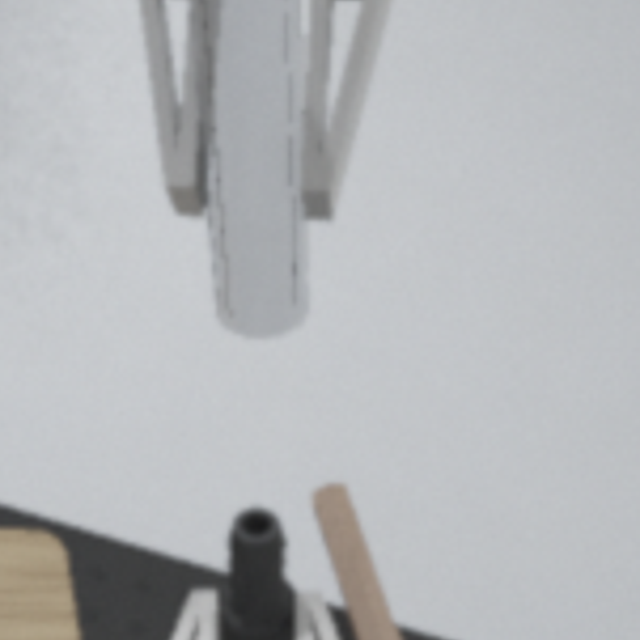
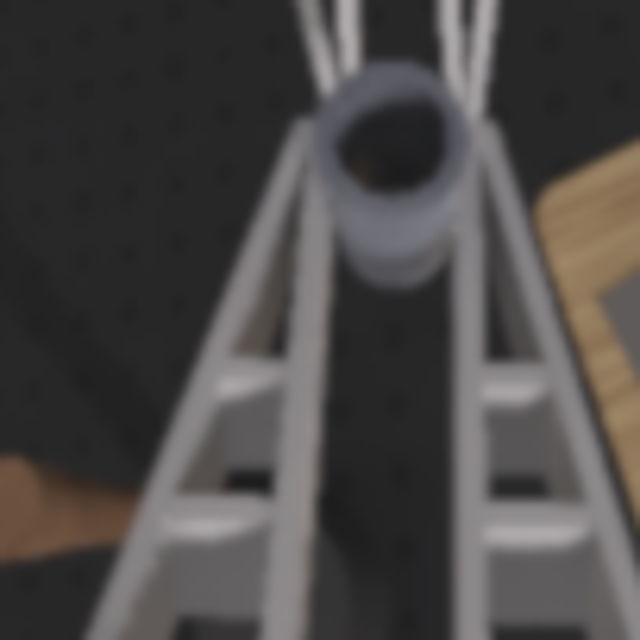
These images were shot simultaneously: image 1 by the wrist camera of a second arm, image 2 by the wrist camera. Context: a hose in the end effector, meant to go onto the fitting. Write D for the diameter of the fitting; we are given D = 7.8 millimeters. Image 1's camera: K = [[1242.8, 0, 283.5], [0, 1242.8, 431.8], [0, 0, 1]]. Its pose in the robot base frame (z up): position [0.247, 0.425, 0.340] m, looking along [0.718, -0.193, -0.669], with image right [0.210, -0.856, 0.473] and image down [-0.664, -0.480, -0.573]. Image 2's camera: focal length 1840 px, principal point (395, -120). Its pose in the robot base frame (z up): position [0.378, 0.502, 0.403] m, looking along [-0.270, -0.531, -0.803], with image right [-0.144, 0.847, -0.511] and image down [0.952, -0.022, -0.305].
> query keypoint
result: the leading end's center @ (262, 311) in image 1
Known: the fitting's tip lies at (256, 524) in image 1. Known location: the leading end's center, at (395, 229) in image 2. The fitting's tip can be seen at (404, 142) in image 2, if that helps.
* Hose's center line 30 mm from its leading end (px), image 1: (249, 79)
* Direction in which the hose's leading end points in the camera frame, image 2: [0.01, 0.30, 0.95]
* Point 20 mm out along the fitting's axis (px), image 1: (254, 404)
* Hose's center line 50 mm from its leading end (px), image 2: (391, 146)
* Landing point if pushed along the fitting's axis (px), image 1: (263, 457)

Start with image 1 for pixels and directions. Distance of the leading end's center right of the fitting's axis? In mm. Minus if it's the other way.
1

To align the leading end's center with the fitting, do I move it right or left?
Left
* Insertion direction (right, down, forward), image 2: [0.04, 0.28, 0.96]
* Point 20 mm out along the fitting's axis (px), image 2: (396, 114)
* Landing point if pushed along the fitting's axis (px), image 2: (405, 251)

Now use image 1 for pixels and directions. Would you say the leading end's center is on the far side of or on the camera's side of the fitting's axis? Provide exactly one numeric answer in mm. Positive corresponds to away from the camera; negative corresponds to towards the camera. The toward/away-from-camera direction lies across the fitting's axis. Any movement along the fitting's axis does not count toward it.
12

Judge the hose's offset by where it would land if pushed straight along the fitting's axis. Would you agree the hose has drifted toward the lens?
No
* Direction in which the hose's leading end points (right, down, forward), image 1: [0.03, 0.72, 0.69]
